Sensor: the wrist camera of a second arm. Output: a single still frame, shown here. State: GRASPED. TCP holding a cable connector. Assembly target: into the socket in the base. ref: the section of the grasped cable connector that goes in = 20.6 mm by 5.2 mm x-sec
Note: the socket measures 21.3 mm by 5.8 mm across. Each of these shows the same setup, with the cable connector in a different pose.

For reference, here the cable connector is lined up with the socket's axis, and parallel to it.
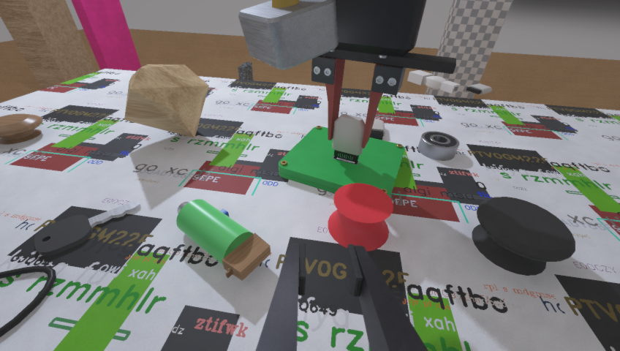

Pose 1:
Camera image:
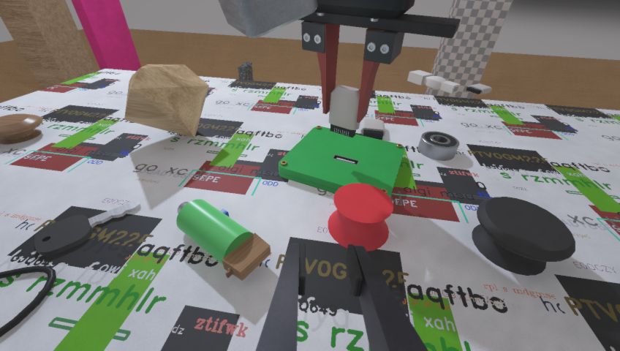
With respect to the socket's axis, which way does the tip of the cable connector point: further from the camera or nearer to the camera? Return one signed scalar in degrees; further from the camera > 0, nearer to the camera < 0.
0
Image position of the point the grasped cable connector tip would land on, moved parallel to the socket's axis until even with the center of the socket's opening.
(339, 158)

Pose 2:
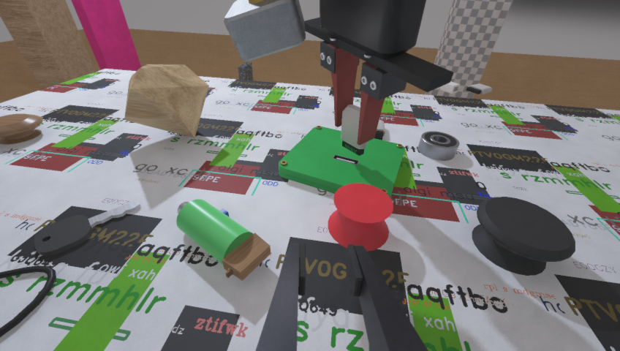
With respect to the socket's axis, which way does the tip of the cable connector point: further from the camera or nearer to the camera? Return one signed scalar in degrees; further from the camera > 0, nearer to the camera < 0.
1
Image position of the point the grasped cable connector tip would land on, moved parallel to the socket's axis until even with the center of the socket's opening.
(351, 159)

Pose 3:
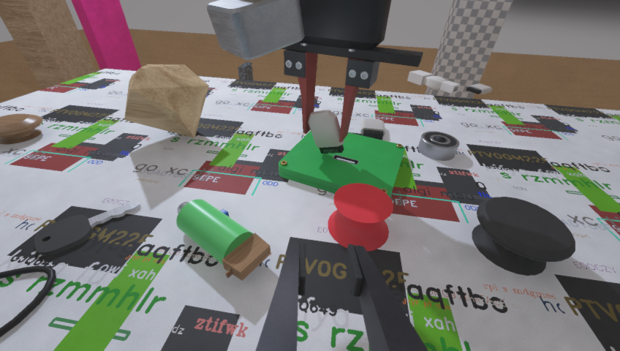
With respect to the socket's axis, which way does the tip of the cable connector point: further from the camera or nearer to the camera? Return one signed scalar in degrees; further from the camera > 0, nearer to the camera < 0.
-3
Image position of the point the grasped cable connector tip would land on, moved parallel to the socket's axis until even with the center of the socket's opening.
(332, 156)

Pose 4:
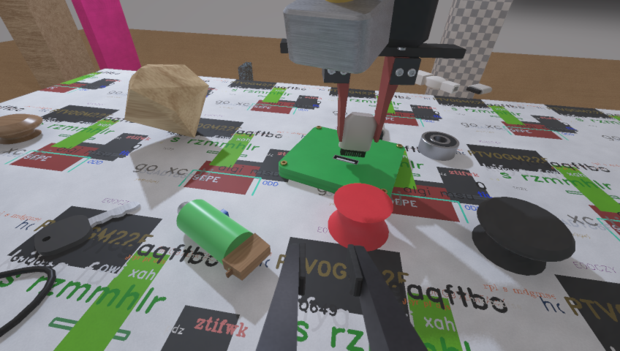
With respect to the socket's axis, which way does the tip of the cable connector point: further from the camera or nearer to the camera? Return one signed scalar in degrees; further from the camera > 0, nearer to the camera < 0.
1
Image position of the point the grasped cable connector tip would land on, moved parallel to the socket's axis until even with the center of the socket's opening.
(351, 161)

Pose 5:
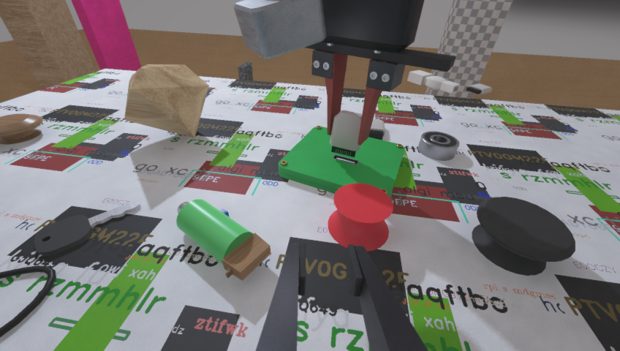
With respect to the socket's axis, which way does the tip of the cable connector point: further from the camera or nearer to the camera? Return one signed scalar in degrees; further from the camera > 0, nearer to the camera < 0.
1
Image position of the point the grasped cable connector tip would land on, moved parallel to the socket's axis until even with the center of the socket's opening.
(342, 157)

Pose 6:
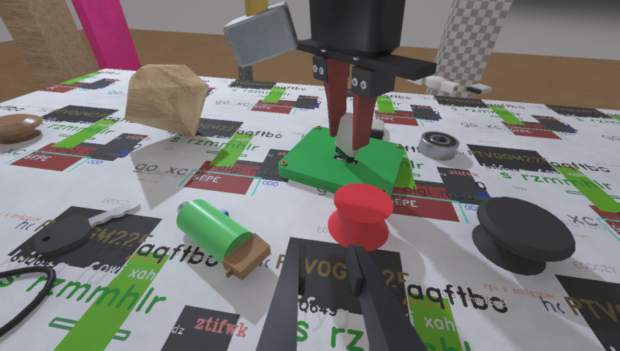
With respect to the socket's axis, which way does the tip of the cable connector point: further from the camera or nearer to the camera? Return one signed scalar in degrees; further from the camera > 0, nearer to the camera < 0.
-2
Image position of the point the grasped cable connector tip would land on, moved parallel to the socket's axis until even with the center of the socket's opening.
(343, 158)

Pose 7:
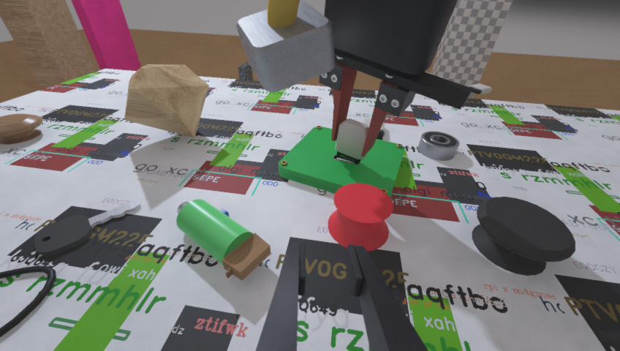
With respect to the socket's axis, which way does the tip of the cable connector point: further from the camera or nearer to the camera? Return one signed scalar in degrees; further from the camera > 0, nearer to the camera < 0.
11
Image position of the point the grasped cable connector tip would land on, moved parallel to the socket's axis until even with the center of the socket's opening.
(348, 160)
